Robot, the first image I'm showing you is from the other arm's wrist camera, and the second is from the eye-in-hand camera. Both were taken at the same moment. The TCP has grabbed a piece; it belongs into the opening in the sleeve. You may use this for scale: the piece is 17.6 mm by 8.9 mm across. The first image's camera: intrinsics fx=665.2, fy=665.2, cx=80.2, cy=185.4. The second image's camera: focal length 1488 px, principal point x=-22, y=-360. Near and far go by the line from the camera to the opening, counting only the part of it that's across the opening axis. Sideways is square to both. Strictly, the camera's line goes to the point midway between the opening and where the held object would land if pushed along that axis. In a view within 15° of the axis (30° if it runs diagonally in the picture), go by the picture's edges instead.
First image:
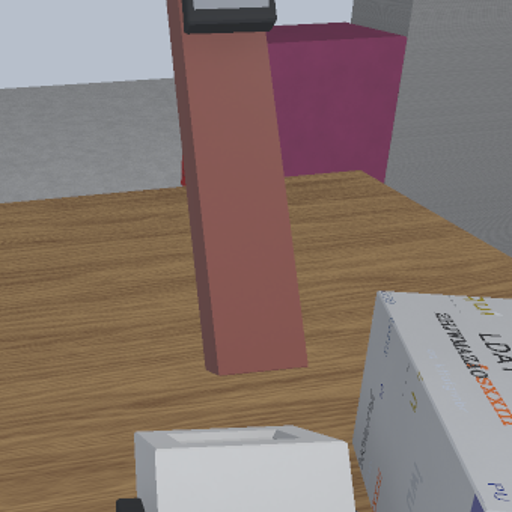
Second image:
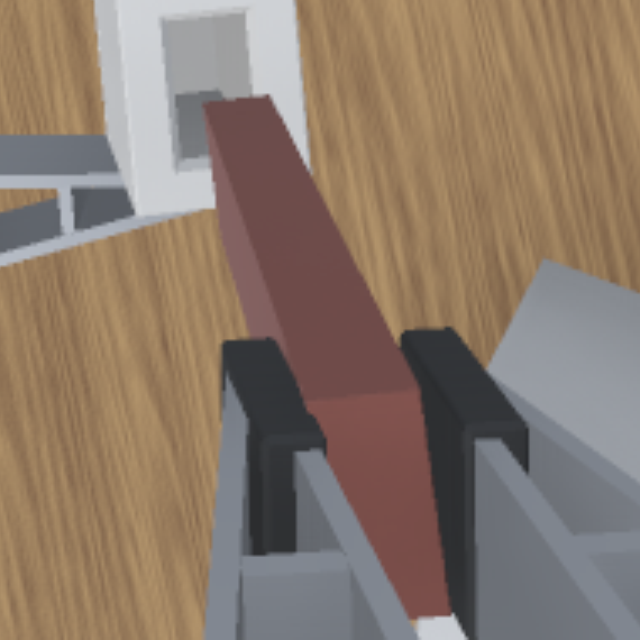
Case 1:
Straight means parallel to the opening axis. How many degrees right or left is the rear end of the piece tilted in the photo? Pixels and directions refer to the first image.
2° left.
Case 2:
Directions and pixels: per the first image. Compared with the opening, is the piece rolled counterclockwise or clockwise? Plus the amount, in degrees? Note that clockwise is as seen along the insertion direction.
Counterclockwise, 2°
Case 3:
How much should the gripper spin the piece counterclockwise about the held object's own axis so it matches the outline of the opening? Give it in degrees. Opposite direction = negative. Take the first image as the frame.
-2
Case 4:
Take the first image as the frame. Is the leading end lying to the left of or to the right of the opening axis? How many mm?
Right, 5.6 mm
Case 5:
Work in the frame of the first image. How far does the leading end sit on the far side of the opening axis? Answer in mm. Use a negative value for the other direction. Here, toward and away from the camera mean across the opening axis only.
2.6
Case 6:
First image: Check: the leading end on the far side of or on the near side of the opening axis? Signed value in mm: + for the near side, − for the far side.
-2.6
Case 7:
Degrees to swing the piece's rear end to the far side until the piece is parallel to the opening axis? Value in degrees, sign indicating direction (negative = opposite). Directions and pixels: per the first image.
6
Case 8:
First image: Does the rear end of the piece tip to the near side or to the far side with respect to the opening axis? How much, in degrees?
Near side, 6°
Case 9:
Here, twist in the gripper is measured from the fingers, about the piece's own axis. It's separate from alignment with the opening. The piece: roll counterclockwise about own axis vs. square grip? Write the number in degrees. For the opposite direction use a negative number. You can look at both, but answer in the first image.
6
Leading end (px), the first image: x=255, y=368
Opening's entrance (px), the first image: x=231, y=436
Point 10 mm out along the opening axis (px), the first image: x=227, y=381
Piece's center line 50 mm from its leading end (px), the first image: x=226, y=120
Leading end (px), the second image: x=245, y=165
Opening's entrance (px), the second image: x=214, y=89
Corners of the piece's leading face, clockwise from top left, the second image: x=202, y=102, x=269, y=94, x=288, y=228, x=220, y=236
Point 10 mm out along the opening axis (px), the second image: x=230, y=114
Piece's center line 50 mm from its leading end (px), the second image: x=312, y=338
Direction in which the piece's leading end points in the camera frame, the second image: [0.05, 0.01, 1.00]
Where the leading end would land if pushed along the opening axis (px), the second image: x=224, y=131
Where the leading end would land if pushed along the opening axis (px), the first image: x=261, y=434
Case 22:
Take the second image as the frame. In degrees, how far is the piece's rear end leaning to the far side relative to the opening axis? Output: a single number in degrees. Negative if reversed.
-5
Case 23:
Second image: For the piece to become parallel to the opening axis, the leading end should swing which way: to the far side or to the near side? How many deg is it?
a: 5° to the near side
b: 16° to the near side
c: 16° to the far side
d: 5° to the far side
a
